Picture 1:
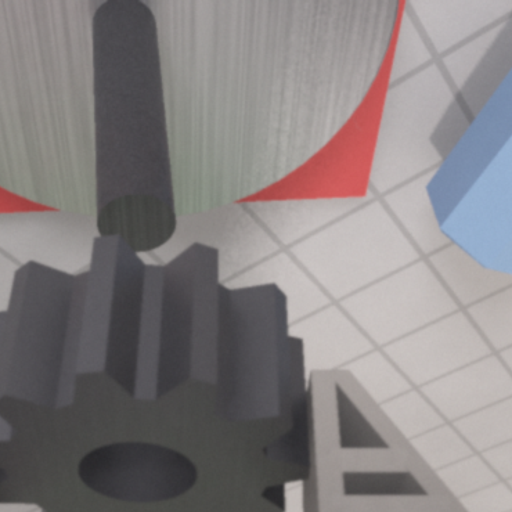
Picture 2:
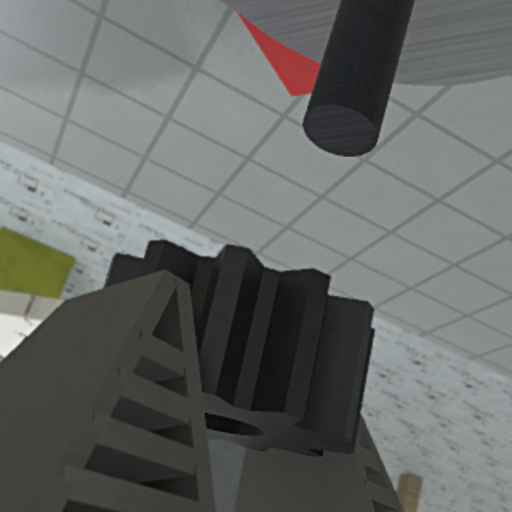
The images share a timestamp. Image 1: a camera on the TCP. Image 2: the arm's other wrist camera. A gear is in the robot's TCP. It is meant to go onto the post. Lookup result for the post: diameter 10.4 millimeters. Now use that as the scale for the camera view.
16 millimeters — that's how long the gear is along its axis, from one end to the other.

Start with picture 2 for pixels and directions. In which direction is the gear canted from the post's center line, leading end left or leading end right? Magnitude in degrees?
4° left
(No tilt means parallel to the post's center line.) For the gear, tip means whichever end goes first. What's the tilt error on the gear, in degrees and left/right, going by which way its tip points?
4° left
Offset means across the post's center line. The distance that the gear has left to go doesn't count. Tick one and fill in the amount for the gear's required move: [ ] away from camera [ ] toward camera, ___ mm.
Toward camera, 4 mm
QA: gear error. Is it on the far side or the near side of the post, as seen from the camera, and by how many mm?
Far side, 4 mm
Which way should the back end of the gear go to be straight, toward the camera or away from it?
Toward the camera, by 5°.
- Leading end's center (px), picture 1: (147, 346)
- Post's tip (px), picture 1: (136, 224)
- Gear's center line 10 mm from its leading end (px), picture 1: (141, 423)
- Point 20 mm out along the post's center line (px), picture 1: (144, 342)
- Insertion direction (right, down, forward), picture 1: [-0.11, -0.80, 0.59]
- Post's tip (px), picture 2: (340, 132)
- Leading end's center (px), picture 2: (244, 300)
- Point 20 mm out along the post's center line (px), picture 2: (303, 260)
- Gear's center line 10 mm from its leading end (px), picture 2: (227, 376)
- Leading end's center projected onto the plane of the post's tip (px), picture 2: (296, 135)
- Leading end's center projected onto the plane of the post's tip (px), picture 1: (136, 185)
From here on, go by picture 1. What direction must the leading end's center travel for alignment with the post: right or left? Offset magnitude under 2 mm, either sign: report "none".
none
